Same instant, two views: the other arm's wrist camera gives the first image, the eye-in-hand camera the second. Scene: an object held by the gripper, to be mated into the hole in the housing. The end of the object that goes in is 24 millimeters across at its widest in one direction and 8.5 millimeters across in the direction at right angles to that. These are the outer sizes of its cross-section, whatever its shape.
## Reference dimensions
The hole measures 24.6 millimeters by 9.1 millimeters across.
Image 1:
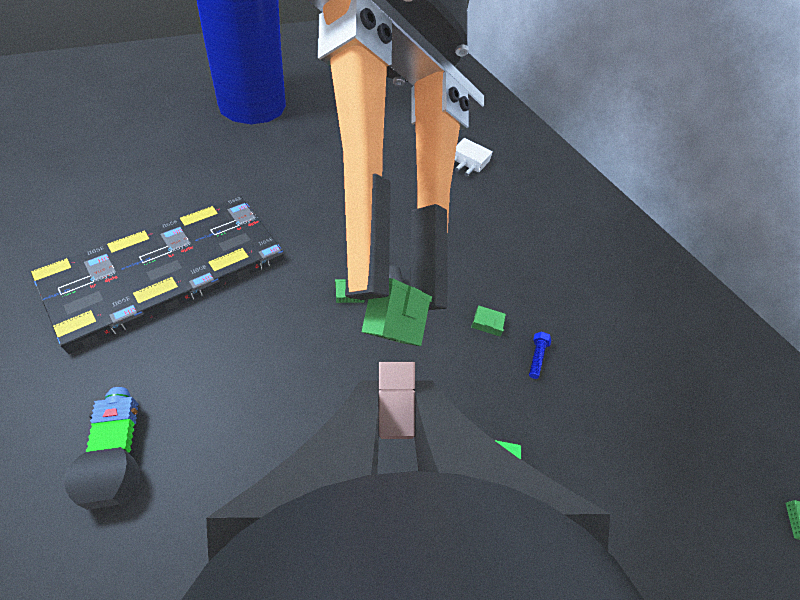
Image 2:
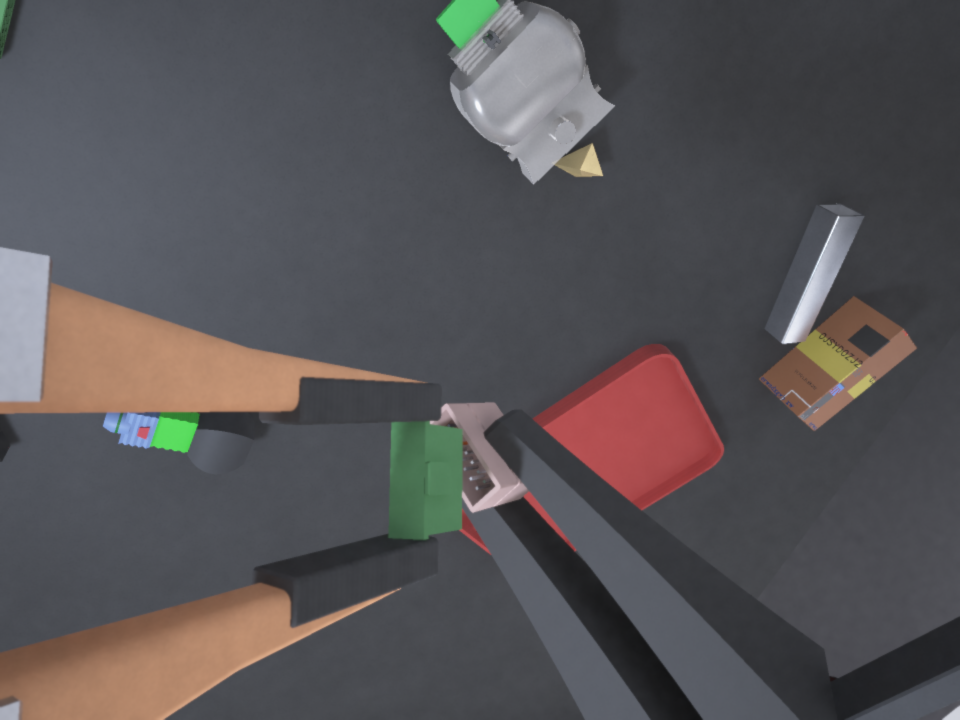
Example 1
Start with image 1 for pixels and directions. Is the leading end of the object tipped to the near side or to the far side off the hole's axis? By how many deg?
0 degrees

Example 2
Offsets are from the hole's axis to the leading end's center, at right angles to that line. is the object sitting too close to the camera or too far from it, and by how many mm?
too close to the camera, 4.8 mm

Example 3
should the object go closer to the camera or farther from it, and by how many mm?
farther from the camera, 4.8 mm

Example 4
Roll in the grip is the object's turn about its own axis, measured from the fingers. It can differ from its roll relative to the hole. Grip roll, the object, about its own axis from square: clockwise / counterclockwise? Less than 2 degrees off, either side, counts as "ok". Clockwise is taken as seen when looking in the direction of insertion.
counterclockwise

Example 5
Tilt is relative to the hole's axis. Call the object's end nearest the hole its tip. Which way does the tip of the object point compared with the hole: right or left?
Left

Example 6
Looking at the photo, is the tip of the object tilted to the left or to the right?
To the left.

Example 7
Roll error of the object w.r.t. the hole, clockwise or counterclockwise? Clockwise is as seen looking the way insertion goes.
clockwise

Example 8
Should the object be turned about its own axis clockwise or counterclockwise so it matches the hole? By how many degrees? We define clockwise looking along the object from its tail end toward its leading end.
35 degrees counterclockwise

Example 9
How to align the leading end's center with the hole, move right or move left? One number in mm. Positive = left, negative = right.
-1.3

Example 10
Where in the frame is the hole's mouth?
(396, 362)

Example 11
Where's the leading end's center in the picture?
(392, 339)

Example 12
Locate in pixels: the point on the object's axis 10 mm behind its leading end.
(398, 311)

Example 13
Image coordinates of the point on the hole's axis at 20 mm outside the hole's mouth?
(396, 305)

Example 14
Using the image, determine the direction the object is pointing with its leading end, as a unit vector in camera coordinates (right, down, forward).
[-0.20, 0.97, -0.14]

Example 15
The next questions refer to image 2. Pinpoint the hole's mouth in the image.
(459, 456)

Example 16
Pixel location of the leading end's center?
(447, 478)

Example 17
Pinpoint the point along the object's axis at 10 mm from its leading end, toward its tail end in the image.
(426, 478)

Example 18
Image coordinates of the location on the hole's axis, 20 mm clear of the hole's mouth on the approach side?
(407, 464)

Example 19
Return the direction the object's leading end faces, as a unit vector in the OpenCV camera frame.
[0.43, 0.18, 0.88]

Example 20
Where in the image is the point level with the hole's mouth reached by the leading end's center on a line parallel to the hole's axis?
(465, 475)

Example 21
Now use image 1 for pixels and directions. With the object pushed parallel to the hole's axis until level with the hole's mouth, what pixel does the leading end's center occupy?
(392, 362)
